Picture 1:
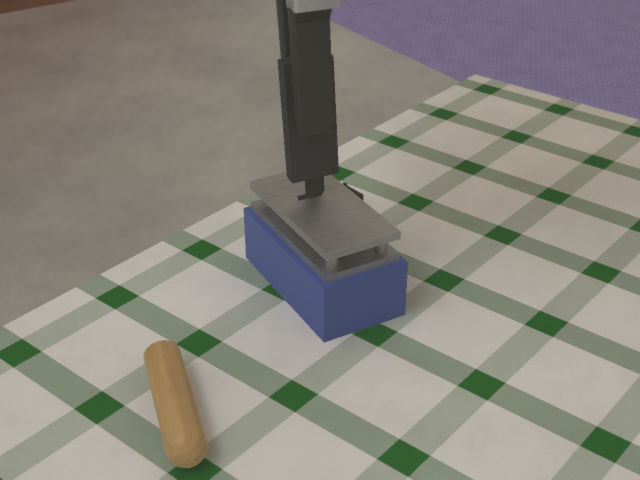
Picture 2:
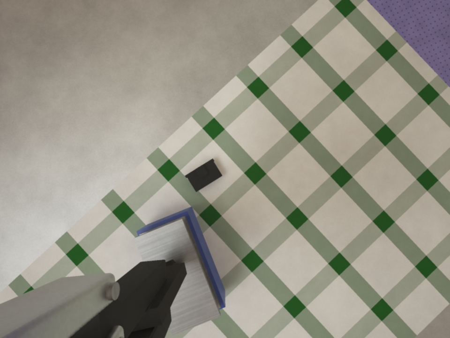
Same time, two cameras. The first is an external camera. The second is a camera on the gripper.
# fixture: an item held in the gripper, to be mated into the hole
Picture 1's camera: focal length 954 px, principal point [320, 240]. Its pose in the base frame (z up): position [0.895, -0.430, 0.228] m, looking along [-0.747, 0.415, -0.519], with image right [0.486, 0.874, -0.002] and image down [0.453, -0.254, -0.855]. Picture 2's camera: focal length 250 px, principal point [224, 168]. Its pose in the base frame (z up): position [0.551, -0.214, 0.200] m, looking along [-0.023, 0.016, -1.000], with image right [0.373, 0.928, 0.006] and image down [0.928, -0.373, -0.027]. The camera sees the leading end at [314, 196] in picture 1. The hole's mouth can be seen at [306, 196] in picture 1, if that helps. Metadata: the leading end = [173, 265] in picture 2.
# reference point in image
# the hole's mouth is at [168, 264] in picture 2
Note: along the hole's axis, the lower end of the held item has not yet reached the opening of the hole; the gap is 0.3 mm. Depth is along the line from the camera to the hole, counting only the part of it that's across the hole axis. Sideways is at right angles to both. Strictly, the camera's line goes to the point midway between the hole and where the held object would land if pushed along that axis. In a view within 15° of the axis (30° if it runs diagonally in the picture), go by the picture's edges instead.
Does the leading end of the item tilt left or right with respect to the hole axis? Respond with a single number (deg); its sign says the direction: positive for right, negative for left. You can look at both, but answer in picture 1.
2.9
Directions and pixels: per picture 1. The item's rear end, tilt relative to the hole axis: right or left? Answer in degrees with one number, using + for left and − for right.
2.9
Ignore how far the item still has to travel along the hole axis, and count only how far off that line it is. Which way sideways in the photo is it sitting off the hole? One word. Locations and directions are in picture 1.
right
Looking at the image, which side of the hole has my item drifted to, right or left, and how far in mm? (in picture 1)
Right, 3.1 mm
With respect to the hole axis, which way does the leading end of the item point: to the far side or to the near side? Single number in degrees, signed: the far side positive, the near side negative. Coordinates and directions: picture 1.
0.9
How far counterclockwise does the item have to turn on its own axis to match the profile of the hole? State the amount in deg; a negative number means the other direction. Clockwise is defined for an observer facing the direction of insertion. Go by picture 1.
8.0
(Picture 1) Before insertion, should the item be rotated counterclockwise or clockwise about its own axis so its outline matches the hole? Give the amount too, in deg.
8.0 deg counterclockwise
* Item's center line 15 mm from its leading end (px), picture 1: [312, 163]
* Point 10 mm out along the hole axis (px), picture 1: [306, 174]
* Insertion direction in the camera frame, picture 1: [0.00, 0.85, 0.52]
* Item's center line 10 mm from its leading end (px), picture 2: [169, 271]
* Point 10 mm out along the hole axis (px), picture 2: [165, 269]
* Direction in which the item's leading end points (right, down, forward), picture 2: [0.05, 0.02, 1.00]
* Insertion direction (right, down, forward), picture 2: [-0.01, 0.03, 1.00]
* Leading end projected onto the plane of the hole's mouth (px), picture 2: [173, 265]
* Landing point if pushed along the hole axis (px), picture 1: [314, 196]
